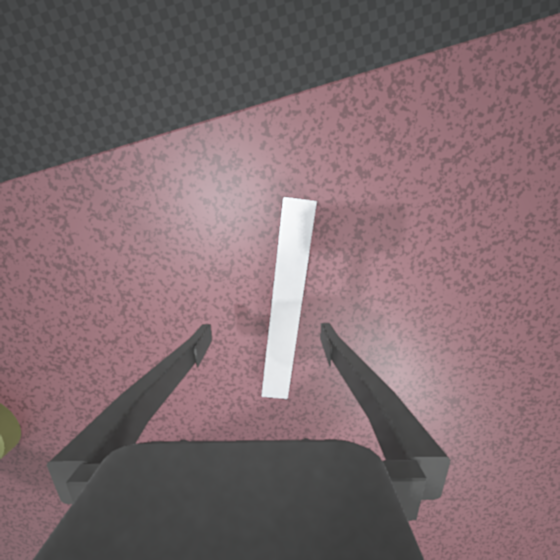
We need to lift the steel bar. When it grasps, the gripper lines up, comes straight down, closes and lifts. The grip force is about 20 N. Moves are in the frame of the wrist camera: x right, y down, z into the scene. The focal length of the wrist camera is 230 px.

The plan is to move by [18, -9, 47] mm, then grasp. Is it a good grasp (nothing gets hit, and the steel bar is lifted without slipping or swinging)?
Yes

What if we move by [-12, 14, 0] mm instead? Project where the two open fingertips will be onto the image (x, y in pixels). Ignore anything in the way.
[195, 351] and [303, 350]

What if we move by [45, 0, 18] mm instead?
[274, 326] and [371, 325]

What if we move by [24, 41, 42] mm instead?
[251, 366] and [338, 365]

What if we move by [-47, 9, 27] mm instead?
[166, 335] and [260, 334]

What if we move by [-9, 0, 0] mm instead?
[199, 332] and [307, 330]

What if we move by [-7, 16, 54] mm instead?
[221, 335] and [303, 334]

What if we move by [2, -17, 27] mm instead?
[223, 304] and [316, 303]

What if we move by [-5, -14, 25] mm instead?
[215, 308] and [309, 308]
